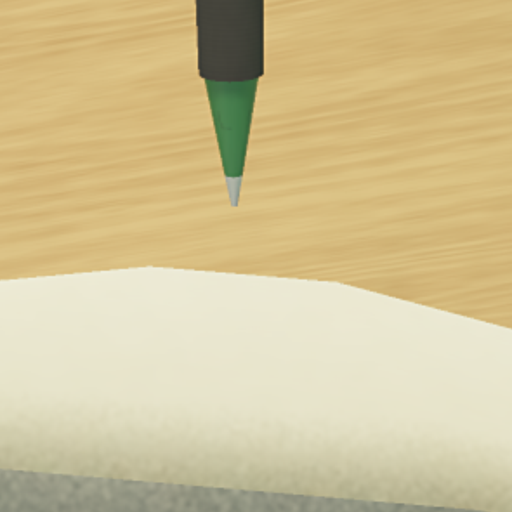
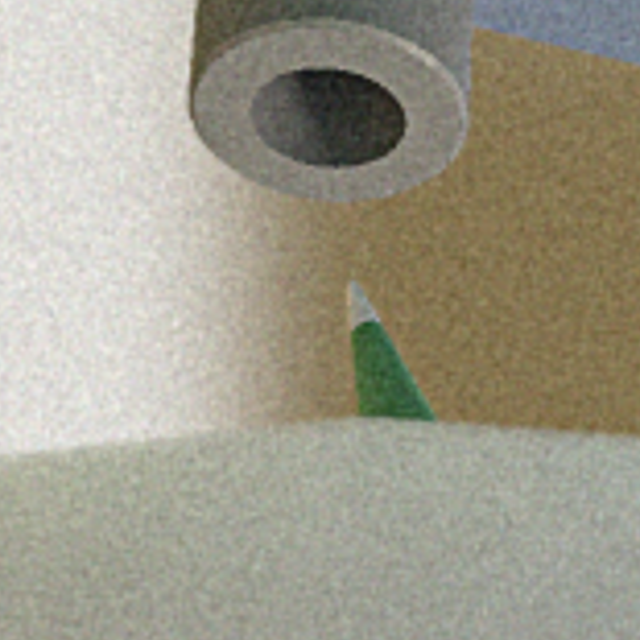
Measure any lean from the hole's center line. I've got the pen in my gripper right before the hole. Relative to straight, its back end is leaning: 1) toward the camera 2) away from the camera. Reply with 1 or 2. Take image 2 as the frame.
1
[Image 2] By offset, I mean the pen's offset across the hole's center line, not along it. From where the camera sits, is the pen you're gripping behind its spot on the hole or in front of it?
Behind
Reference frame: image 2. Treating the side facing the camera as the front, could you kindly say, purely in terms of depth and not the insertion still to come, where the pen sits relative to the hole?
Behind it
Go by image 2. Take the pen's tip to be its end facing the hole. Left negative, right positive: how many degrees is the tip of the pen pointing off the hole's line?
-18°
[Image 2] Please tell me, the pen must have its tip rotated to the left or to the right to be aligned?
To the right.
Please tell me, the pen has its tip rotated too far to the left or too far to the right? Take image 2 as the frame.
Too far to the left.
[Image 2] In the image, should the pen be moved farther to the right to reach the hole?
No
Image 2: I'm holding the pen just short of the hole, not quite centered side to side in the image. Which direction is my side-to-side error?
Rightward.
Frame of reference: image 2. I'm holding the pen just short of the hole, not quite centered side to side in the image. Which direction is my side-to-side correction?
Leftward.
